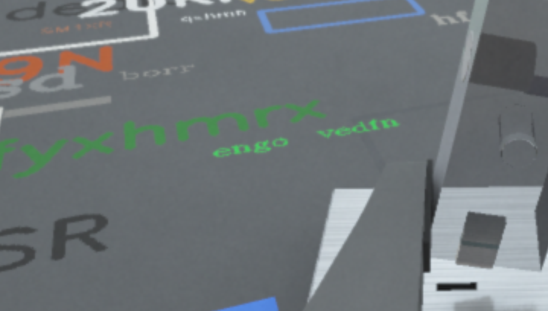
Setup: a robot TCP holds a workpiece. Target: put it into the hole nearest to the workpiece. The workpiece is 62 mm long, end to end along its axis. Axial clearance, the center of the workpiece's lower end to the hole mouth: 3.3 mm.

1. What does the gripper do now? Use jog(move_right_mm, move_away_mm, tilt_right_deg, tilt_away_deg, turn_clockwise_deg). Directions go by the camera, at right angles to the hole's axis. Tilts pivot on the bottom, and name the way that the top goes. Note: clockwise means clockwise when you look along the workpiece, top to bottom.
jog(-2.4, -0.8, -11, 8, 0)
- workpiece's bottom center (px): (473, 263)
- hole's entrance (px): (456, 286)
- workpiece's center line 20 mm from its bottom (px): (504, 155)
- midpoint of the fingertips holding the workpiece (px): (494, 172)
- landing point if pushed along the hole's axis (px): (473, 282)
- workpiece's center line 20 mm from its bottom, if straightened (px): (476, 140)
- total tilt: 14°
